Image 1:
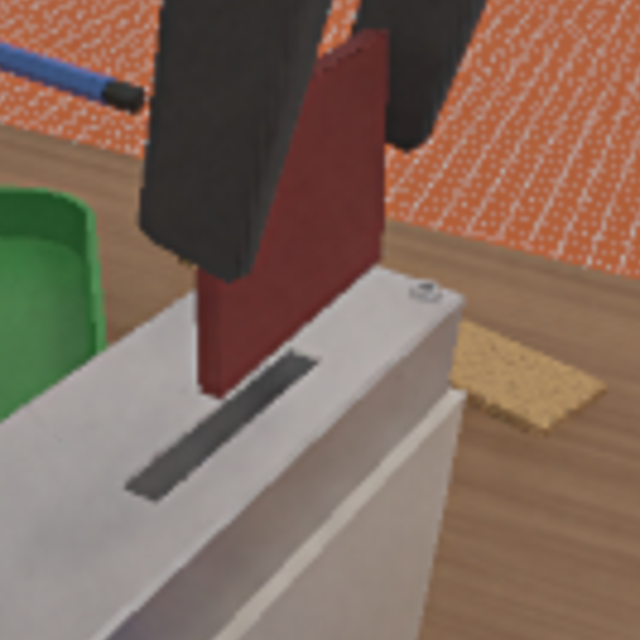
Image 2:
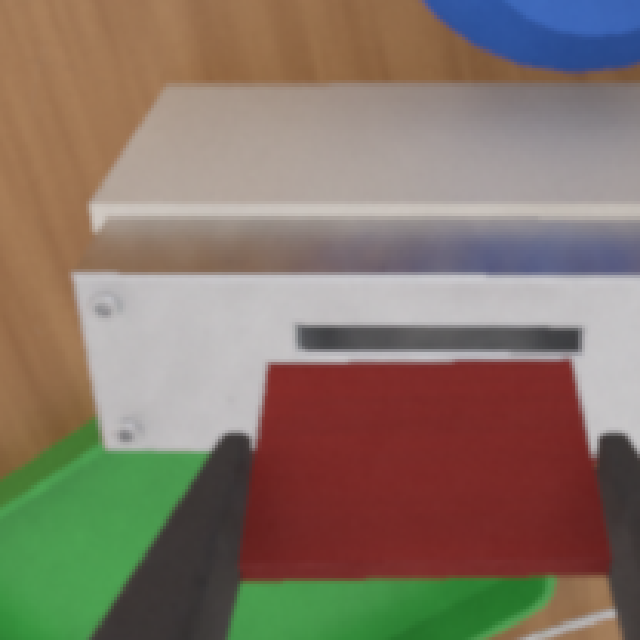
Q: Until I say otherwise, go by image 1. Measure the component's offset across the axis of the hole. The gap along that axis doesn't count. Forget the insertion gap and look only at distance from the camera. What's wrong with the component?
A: Too close to the camera.
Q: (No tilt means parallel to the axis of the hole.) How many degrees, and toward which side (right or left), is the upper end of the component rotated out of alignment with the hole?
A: 7° to the left
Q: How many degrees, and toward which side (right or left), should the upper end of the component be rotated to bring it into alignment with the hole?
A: 7° to the right
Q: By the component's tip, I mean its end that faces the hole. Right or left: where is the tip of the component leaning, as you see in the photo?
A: right
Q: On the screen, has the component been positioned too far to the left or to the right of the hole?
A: It has been positioned too far to the right.
